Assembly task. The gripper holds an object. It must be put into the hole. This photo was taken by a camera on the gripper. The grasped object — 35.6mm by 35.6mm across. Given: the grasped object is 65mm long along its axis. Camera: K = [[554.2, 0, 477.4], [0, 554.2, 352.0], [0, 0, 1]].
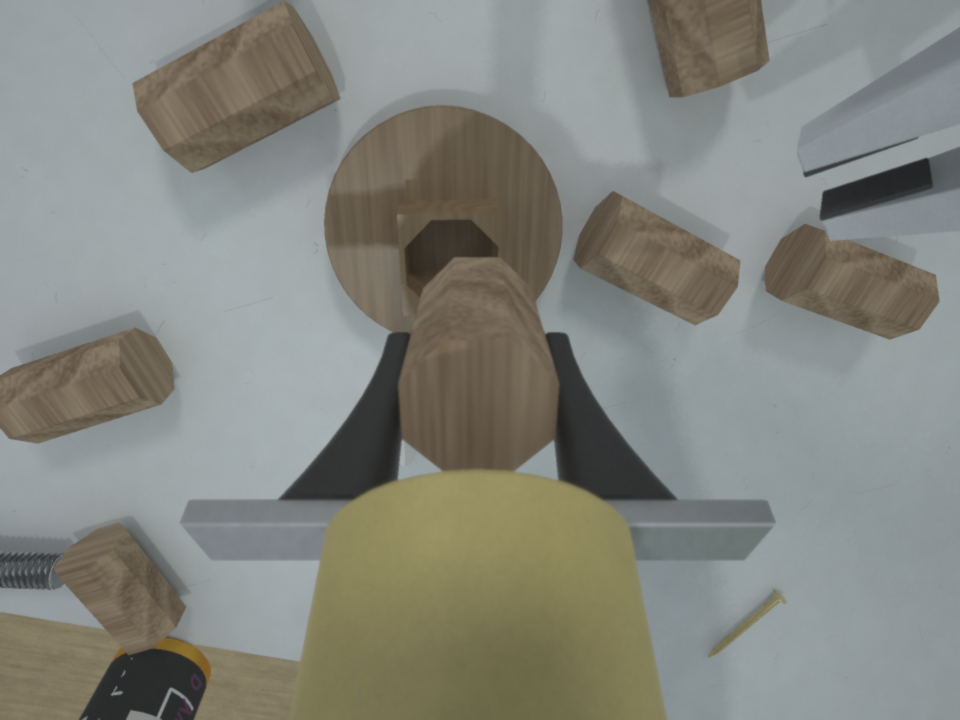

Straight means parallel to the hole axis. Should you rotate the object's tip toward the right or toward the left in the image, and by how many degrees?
Toward the left, 3.7°
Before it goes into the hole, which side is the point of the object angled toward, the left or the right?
It's angled toward the right.
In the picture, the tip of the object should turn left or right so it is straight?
left
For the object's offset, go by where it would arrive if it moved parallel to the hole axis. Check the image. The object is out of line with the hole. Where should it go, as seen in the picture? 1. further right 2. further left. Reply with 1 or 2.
2
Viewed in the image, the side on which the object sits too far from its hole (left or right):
Right
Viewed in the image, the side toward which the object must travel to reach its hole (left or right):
Left
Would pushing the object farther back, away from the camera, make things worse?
Yes
